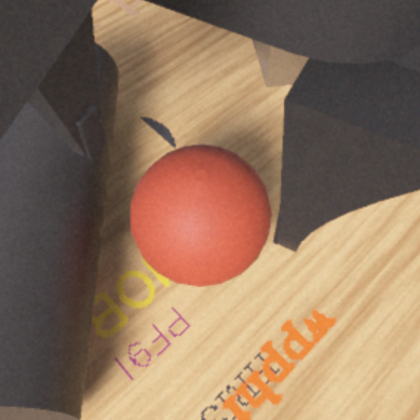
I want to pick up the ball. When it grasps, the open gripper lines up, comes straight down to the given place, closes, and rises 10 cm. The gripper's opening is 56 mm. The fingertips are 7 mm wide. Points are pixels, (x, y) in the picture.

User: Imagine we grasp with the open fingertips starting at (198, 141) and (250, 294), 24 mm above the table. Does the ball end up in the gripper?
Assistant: Yes.
